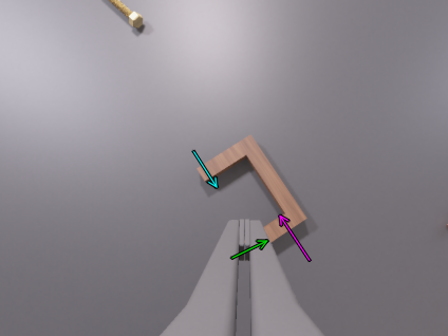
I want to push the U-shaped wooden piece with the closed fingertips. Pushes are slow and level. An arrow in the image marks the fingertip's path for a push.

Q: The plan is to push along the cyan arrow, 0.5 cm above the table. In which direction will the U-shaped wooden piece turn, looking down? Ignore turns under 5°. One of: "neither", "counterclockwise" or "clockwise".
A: counterclockwise
